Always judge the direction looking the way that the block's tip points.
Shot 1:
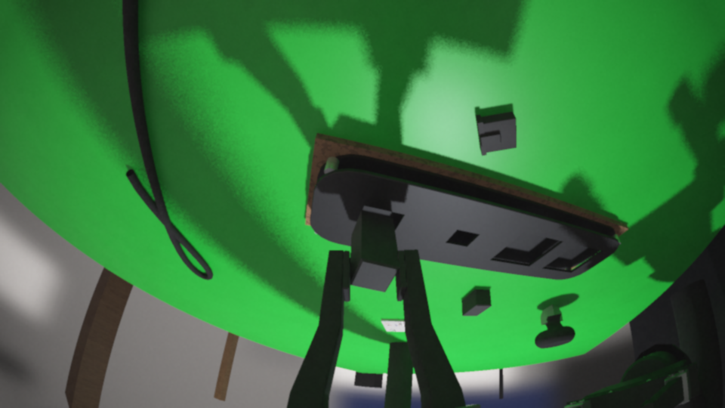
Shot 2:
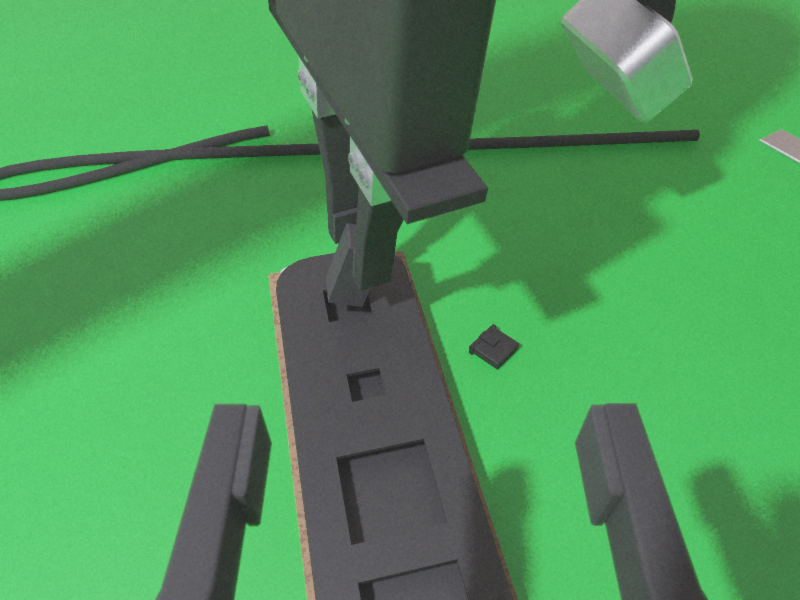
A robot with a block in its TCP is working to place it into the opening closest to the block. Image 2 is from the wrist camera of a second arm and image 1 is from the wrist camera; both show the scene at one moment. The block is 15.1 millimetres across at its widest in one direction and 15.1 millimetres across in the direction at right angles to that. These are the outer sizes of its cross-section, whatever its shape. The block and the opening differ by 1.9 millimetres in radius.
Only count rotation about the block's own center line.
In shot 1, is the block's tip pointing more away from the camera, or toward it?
away
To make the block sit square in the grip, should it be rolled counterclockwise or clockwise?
counterclockwise
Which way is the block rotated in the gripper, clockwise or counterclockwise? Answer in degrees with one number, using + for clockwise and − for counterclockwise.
19
